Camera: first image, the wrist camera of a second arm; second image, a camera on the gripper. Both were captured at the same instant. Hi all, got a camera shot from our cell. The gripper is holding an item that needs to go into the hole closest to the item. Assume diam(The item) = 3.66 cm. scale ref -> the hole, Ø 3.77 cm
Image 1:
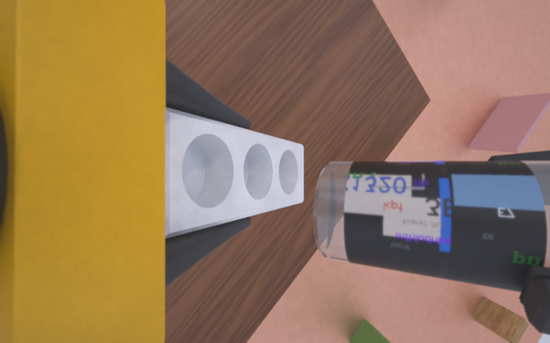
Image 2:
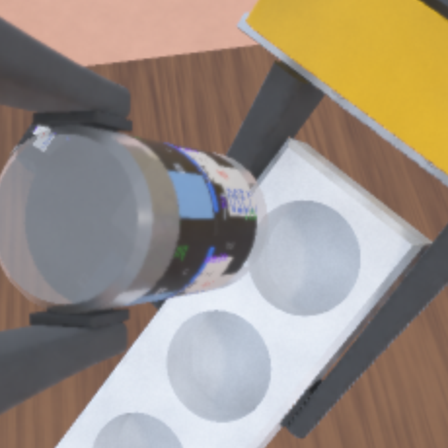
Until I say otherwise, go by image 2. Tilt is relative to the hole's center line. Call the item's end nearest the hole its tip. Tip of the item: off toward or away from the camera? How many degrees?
Toward, 1.7°
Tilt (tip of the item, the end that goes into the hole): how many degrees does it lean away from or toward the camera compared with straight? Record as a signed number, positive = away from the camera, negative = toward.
-1.7°
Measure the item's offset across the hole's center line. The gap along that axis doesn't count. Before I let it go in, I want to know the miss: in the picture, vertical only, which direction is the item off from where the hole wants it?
Up
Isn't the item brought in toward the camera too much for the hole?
No
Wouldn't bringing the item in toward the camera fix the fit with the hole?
Yes
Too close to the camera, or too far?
Too far.
